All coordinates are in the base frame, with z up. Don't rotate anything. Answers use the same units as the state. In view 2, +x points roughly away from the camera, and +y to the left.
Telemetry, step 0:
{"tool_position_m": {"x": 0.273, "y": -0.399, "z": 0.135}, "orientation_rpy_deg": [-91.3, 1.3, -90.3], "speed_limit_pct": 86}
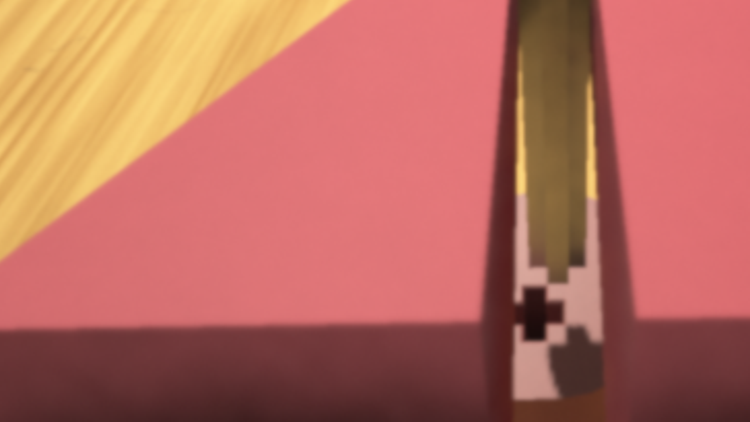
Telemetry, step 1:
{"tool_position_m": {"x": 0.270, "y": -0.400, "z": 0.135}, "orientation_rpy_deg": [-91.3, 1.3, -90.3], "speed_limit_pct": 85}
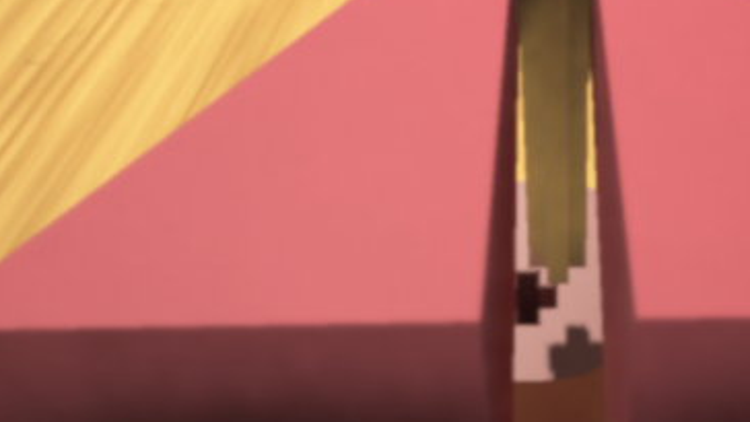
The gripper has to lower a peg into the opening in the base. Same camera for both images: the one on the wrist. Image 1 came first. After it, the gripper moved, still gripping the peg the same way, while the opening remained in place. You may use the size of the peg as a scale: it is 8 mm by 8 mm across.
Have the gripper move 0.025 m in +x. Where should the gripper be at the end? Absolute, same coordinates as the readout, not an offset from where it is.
{"x": 0.295, "y": -0.400, "z": 0.135}

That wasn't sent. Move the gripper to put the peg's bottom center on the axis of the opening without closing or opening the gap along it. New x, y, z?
{"x": 0.271, "y": -0.395, "z": 0.135}
